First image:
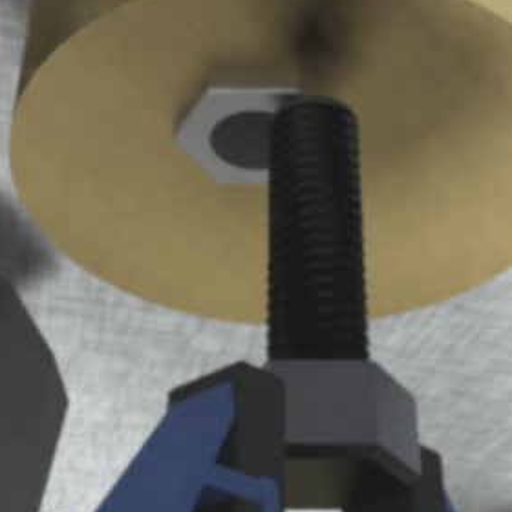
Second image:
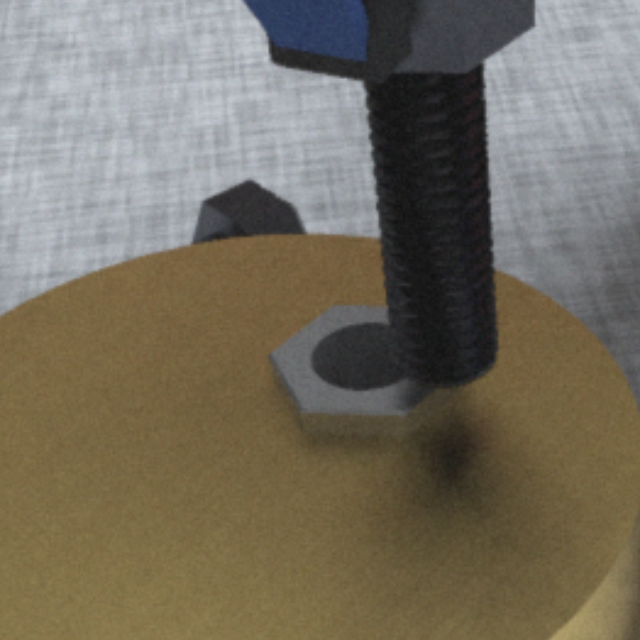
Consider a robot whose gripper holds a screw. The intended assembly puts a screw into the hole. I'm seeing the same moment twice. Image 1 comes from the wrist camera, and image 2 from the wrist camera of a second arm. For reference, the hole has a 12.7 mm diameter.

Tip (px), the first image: (313, 124)
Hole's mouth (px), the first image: (255, 141)
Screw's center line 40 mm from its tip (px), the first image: (318, 406)
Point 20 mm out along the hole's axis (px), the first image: (253, 264)
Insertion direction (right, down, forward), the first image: [0.00, -0.88, 0.47]
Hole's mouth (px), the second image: (366, 355)
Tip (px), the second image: (445, 357)
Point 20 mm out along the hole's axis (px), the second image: (348, 203)
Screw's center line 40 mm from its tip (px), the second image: (419, 13)
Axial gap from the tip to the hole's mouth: 0.3 cm
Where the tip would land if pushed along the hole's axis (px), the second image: (447, 376)
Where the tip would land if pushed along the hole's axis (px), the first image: (313, 108)
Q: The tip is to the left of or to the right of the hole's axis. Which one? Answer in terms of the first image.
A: Right
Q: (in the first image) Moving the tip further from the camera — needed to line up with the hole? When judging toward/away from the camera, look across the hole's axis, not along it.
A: Yes
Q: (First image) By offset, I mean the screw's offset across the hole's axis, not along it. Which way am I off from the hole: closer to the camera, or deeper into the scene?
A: Closer to the camera.
